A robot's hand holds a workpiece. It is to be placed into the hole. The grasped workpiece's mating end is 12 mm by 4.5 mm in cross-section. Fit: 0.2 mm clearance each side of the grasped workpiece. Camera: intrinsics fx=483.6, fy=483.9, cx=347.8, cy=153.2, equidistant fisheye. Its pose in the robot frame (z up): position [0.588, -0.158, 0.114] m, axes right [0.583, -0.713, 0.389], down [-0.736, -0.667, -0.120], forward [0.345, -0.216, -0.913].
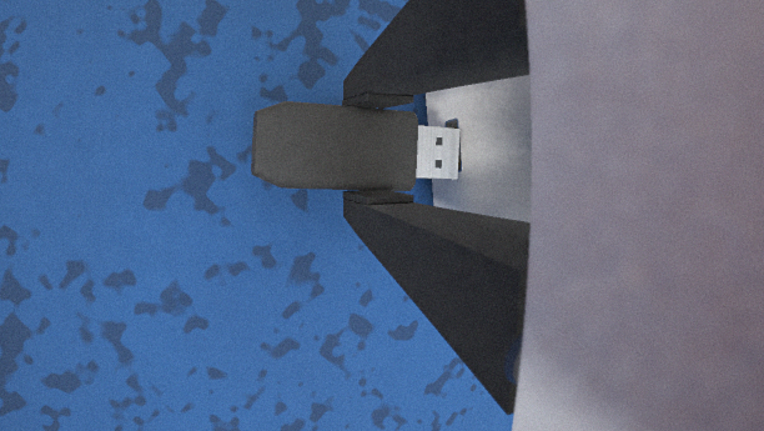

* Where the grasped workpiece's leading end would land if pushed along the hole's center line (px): [460, 153]

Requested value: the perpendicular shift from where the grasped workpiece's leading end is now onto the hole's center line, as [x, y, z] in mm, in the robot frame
[1.7, 1.6, -2.7]
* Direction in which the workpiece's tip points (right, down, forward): [0.94, 0.05, 0.33]
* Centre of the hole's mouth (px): [453, 145]
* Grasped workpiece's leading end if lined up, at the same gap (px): [447, 145]

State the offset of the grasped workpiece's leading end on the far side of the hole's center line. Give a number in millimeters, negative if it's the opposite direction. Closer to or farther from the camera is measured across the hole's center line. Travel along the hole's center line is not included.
-3
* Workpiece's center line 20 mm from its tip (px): [378, 149]

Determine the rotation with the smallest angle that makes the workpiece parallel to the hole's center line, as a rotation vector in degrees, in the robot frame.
[2, 2, 4]
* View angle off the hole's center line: 54°

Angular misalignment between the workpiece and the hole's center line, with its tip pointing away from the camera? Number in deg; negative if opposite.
-4

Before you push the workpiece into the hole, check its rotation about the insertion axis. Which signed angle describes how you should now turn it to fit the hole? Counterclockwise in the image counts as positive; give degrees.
+7°

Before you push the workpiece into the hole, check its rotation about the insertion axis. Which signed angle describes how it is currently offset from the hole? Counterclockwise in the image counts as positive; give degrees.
-7°
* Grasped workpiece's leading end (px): [454, 153]
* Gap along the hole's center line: 2 mm
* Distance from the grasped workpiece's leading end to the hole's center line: 4 mm
